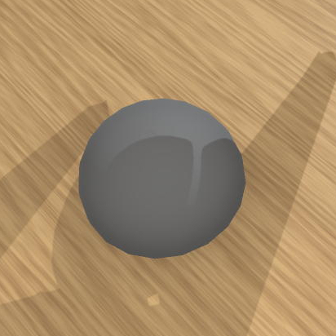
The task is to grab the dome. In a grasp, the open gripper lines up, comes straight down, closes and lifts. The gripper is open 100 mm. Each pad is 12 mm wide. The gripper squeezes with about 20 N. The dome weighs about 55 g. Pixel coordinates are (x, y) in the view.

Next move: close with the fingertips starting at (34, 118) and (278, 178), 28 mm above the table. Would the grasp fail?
Yes
